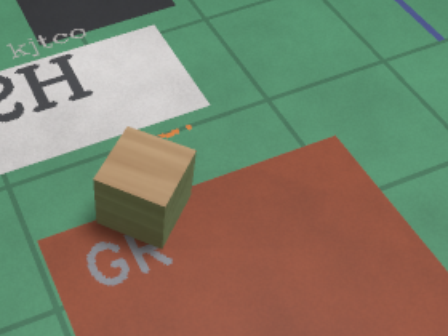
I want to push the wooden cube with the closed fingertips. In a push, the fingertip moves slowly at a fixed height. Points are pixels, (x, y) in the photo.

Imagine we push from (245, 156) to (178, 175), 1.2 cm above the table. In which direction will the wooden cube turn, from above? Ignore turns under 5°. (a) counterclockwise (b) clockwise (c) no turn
c
